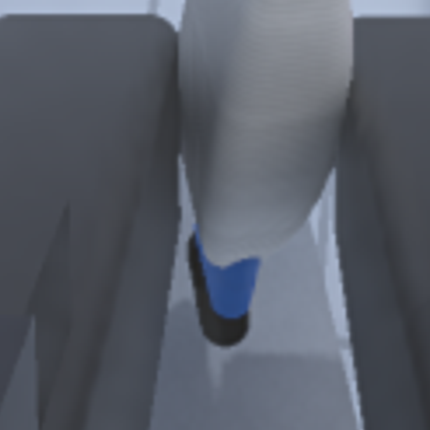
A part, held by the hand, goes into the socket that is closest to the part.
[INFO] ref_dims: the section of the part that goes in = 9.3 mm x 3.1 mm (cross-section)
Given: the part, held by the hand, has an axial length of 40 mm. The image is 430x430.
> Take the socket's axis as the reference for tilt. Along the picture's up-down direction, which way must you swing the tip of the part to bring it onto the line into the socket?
Upward
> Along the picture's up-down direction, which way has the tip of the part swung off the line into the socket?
Downward
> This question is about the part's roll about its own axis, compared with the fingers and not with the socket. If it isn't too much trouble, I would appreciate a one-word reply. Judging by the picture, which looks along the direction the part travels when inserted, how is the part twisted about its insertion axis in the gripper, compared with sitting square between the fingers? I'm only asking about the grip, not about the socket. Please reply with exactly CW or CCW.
CCW
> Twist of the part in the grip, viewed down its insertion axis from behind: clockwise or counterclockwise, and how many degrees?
Counterclockwise 14°
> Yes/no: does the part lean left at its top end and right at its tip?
no
